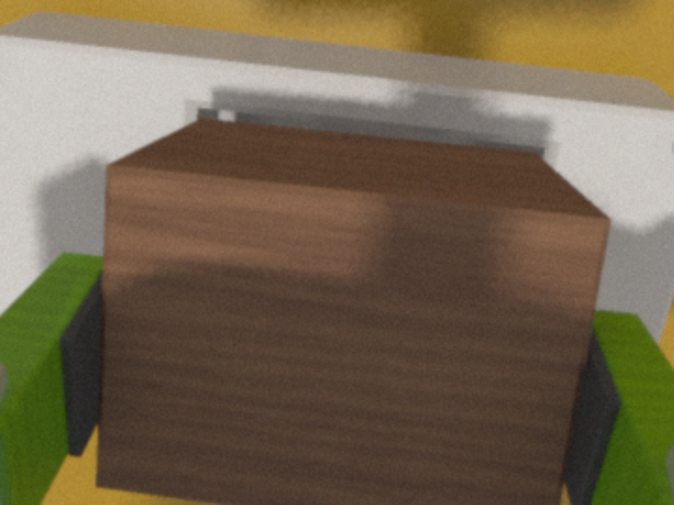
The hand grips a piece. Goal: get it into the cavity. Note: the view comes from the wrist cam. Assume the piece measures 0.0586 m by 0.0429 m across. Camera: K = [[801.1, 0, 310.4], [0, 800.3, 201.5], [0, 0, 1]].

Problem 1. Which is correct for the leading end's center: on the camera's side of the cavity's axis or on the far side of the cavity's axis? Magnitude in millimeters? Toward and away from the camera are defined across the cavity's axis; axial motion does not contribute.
camera's side, 5.3 mm

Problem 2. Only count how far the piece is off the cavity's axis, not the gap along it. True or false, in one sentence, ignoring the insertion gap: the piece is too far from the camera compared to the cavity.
False, it is not too far from the camera.

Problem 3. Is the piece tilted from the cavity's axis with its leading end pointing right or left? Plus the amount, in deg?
right, 1°

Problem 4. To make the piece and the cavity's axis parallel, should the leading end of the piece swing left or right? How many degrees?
left, 1°

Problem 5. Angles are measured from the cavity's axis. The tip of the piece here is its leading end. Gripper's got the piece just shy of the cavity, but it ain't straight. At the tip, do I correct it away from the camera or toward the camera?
Toward

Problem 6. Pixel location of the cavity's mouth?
[354, 250]

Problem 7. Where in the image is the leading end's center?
[353, 250]

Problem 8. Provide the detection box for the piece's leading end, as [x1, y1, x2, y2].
[193, 122, 528, 374]

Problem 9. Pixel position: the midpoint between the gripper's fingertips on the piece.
[338, 337]

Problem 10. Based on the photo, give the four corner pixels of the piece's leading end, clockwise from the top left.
[206, 122], [528, 155], [495, 374], [193, 337]

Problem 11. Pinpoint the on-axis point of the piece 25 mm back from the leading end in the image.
[346, 296]

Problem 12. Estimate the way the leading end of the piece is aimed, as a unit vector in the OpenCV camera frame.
[0.10, -0.22, 0.97]

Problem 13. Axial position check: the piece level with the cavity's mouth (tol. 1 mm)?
no

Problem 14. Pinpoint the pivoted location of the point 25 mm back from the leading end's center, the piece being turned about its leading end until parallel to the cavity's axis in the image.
[347, 322]

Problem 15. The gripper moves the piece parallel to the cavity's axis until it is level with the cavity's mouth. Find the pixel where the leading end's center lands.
[355, 226]
